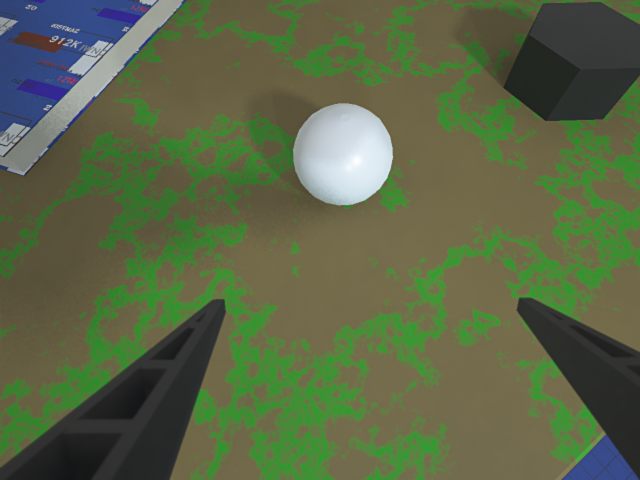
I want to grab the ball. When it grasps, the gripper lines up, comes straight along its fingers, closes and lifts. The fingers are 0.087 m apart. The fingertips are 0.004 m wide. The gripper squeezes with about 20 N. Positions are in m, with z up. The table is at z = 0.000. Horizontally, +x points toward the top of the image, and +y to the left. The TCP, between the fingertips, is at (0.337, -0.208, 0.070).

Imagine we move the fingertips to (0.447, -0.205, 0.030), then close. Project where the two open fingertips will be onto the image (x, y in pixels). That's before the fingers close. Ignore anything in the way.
(259, 132) and (424, 132)

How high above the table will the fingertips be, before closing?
0.030 m

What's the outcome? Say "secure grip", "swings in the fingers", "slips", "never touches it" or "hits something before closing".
secure grip

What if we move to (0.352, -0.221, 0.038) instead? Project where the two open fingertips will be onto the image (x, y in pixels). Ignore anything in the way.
(279, 298) and (504, 296)

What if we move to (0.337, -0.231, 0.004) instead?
(307, 355) and (501, 354)

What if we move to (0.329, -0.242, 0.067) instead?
(337, 337) and (633, 335)
